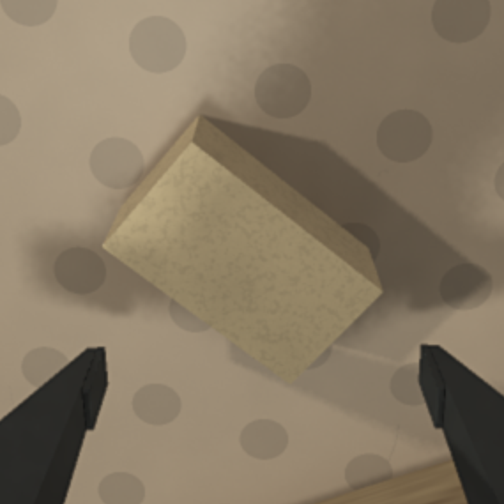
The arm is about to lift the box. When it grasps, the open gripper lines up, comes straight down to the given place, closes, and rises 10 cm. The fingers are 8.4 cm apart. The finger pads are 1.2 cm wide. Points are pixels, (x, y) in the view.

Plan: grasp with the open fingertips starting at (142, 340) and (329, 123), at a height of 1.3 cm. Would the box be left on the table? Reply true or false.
false
